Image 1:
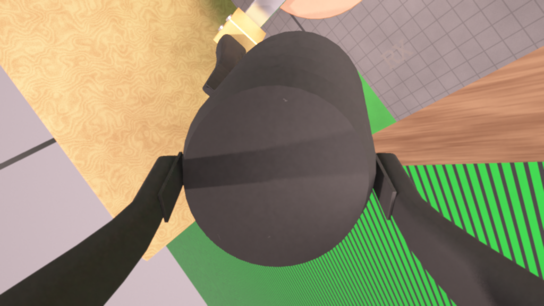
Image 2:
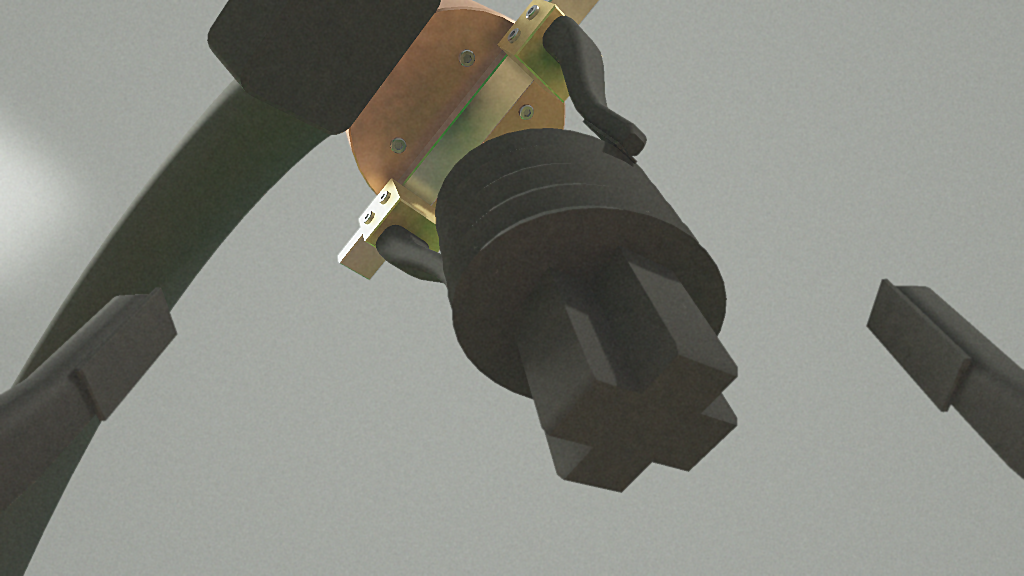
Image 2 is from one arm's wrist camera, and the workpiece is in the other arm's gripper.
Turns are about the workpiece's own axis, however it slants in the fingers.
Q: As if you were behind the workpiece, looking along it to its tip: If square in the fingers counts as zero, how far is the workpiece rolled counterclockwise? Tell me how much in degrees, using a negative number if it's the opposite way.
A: -13

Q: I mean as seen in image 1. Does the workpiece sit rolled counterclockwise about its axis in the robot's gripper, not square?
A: no
